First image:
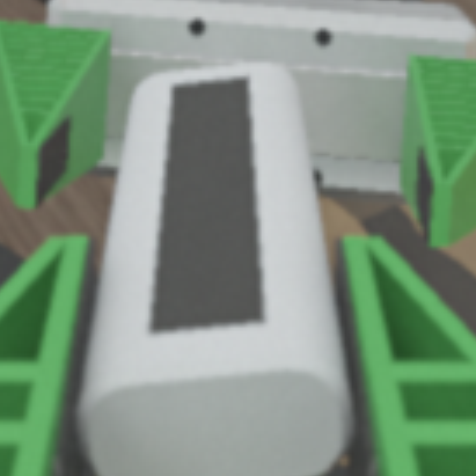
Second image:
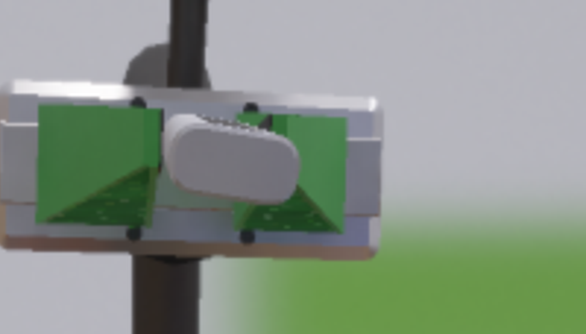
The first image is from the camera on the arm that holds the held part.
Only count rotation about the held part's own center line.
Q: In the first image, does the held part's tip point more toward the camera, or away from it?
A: Away
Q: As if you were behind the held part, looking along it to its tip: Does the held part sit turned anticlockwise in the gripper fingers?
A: Yes
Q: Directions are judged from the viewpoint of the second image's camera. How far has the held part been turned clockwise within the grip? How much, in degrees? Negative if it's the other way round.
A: 6.6
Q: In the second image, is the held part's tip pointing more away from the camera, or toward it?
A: Toward
